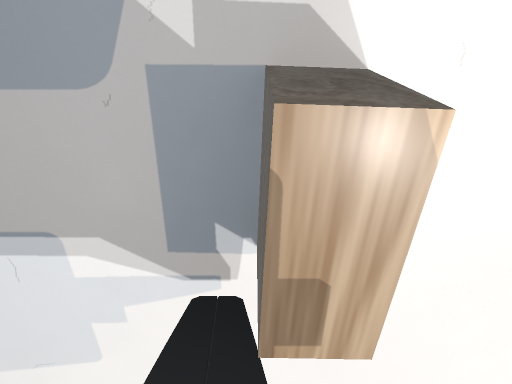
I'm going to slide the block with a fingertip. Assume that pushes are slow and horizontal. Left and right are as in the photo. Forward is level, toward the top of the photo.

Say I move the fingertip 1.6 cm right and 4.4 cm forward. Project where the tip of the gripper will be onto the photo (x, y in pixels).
(278, 161)

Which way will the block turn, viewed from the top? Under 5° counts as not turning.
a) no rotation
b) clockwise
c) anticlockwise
a

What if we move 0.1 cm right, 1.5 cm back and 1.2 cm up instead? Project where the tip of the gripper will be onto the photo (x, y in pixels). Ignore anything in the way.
(222, 371)

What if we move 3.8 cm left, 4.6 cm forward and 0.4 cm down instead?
(47, 146)
